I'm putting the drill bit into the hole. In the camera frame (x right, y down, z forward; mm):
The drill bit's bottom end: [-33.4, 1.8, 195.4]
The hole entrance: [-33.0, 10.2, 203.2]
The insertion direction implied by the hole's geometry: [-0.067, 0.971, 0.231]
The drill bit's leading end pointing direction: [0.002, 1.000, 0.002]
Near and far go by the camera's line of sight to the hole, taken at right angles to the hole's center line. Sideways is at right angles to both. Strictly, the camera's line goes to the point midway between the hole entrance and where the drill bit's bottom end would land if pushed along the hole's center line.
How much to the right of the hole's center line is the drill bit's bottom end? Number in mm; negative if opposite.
-1.8
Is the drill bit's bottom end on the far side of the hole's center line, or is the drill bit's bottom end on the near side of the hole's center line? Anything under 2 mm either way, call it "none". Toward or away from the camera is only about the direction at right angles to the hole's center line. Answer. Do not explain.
near side
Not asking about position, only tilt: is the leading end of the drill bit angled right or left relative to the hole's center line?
right
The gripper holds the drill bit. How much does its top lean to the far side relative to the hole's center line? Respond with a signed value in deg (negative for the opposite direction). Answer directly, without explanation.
13.7
